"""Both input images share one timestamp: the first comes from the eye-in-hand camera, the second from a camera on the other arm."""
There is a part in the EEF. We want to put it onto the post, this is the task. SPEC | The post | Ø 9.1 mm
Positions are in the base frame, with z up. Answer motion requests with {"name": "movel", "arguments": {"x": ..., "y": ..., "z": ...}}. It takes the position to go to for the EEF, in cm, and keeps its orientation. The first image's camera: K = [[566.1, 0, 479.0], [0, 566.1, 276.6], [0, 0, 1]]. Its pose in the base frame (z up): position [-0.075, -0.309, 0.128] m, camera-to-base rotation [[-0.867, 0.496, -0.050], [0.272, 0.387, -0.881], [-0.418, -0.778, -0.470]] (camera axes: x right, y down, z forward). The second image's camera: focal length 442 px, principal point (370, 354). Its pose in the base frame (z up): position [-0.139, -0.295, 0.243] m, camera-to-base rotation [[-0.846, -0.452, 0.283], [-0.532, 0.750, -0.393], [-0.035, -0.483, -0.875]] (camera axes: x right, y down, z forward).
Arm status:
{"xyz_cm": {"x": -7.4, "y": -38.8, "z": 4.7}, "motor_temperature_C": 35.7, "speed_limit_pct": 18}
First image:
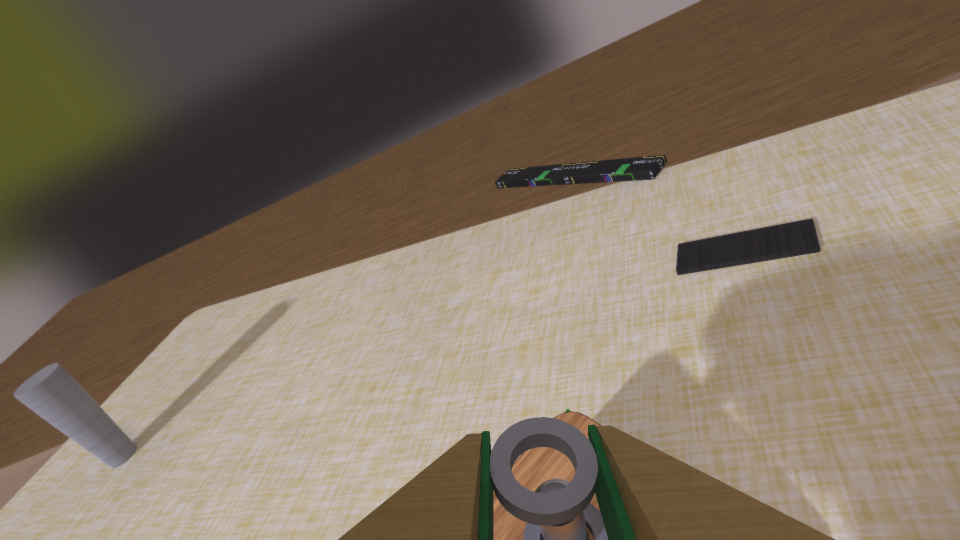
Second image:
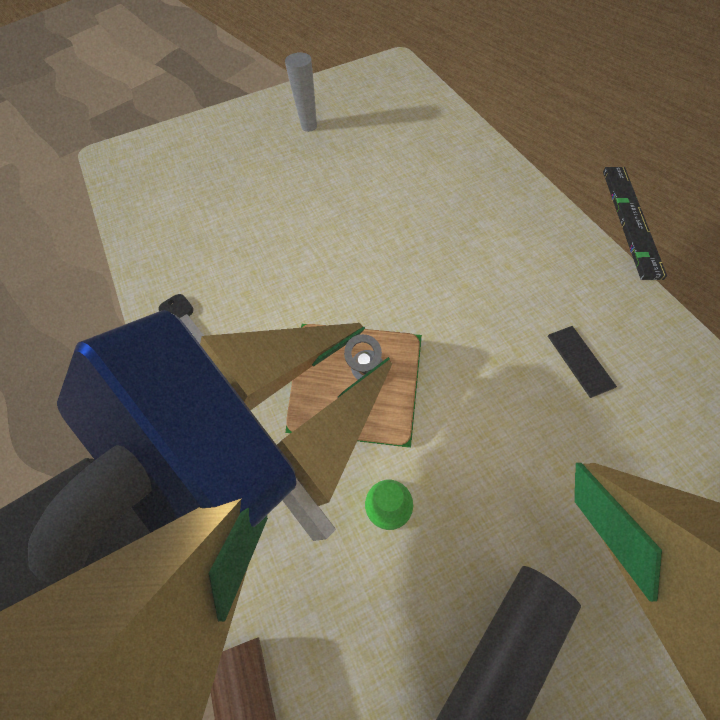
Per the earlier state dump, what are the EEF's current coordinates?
{"x": -7.4, "y": -38.8, "z": 4.7}
